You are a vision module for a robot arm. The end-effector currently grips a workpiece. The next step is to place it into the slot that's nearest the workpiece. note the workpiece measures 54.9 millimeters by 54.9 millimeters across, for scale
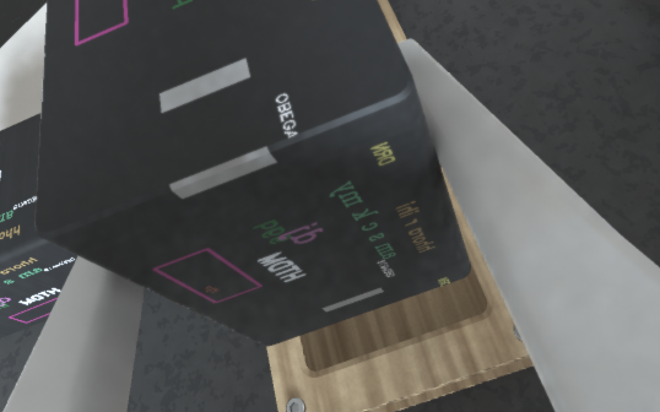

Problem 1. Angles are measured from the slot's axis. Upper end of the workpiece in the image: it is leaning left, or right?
right

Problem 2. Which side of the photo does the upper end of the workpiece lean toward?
The right.

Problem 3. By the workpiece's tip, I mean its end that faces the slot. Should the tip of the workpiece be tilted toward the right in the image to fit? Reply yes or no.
yes
